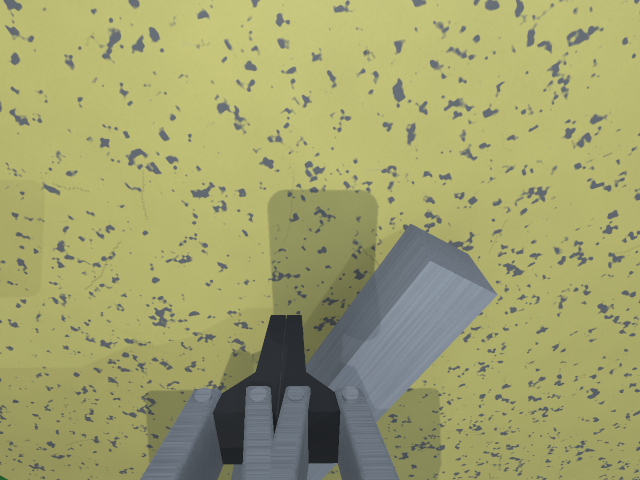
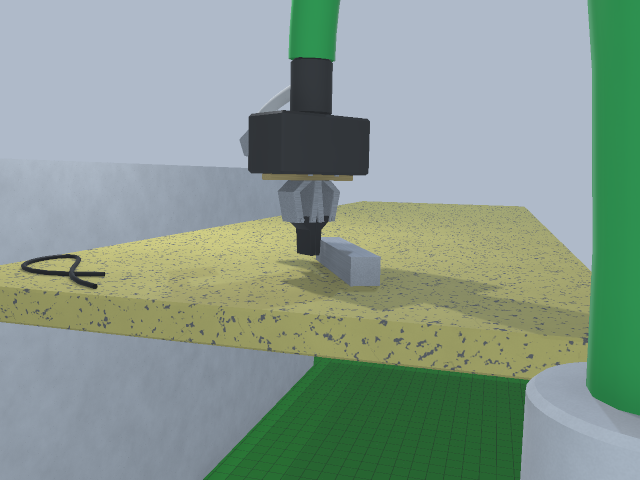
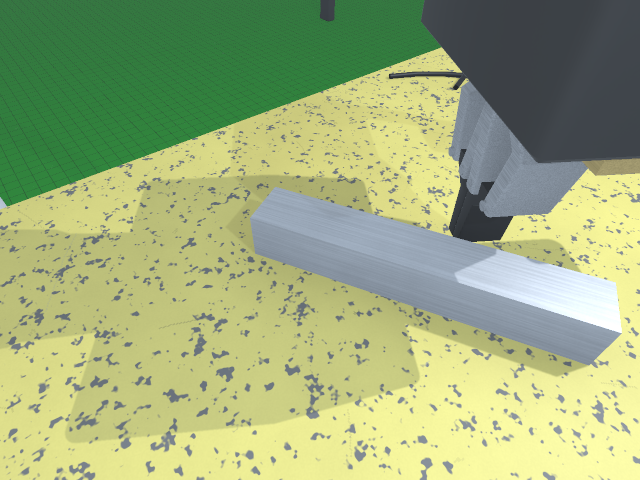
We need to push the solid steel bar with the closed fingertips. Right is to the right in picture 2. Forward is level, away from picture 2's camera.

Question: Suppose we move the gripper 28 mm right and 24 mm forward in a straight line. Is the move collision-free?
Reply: No
